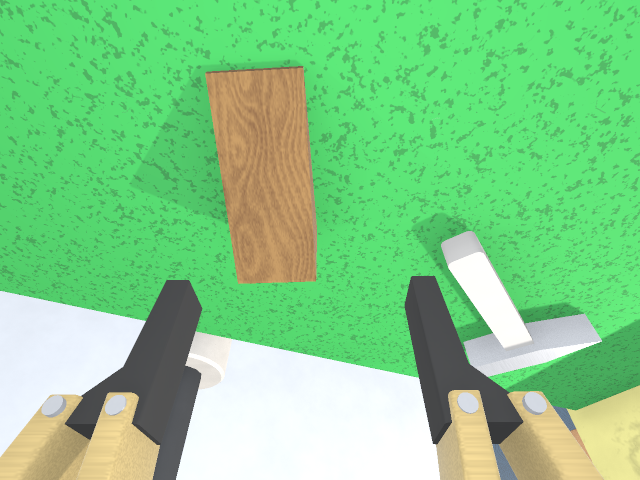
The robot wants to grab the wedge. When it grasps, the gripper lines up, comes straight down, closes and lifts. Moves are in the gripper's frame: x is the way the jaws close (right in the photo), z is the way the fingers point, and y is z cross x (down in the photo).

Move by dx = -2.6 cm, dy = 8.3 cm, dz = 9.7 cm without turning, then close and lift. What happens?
It's held firmly, and lifts cleanly.

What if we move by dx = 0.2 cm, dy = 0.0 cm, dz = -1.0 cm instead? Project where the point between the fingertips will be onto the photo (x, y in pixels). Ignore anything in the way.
(306, 318)

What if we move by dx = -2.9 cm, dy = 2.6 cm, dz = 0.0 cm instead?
(231, 335)

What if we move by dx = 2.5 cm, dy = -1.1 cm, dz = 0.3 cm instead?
(377, 264)

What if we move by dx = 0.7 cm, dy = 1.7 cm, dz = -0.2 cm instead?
(322, 324)
